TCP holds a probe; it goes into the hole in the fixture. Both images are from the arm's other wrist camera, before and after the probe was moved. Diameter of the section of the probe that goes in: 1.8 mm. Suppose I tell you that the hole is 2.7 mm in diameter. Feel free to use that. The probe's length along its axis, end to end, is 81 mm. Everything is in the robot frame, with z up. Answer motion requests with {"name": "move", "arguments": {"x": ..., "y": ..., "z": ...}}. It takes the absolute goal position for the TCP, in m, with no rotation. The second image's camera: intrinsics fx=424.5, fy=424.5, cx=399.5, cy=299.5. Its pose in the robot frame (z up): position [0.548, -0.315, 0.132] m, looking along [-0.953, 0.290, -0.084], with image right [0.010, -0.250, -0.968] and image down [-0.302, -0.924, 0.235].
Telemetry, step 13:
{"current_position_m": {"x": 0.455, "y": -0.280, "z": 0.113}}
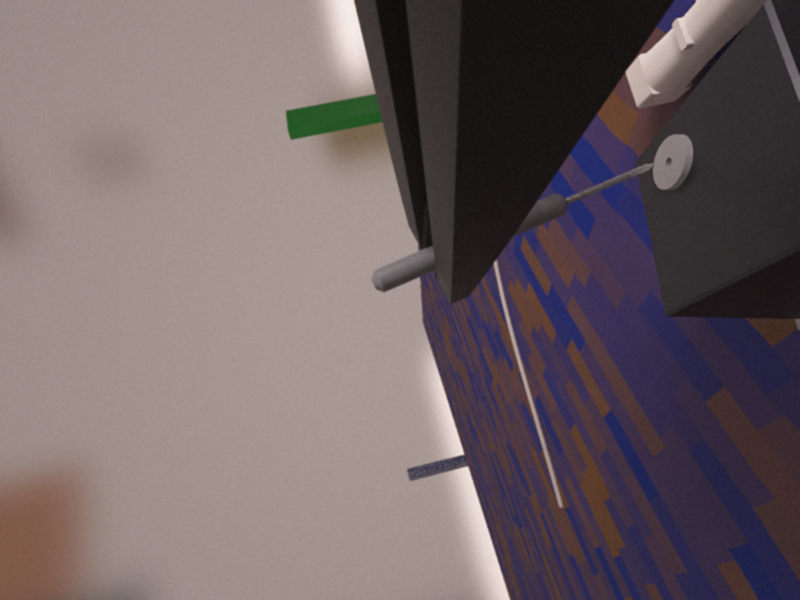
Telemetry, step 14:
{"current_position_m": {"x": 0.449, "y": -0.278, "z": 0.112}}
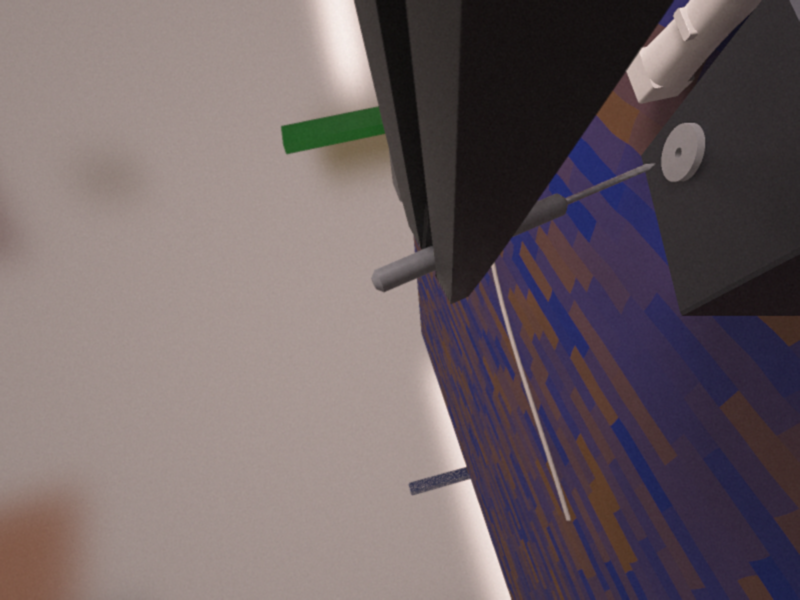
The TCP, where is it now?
{"x": 0.449, "y": -0.278, "z": 0.112}

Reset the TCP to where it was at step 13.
{"name": "move", "arguments": {"x": 0.455, "y": -0.280, "z": 0.113}}
